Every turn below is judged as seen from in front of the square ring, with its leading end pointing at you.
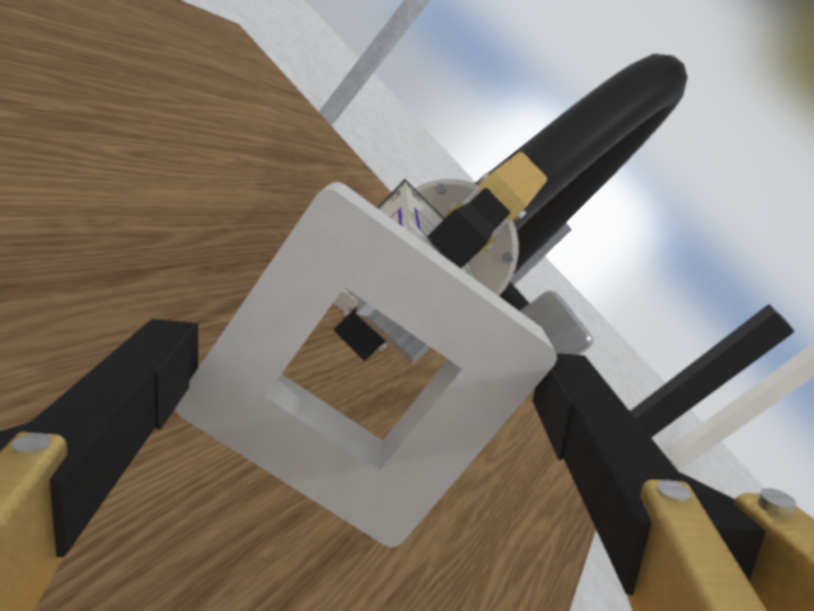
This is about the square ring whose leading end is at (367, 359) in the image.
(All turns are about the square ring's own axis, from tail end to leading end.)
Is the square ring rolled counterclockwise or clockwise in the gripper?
counterclockwise
